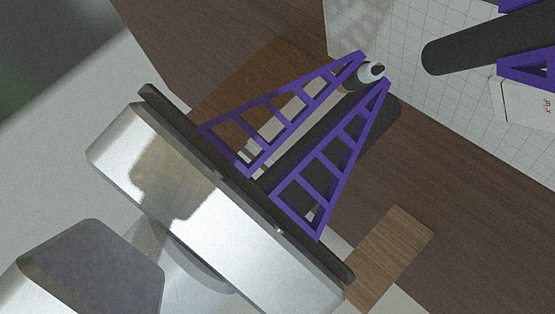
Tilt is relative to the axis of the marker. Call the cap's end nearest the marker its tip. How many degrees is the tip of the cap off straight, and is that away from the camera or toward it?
6°, toward the camera
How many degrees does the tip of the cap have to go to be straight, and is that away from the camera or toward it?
6°, away from the camera
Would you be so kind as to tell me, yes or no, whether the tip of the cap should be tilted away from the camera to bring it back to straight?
Yes
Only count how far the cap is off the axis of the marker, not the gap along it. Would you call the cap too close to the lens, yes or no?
No
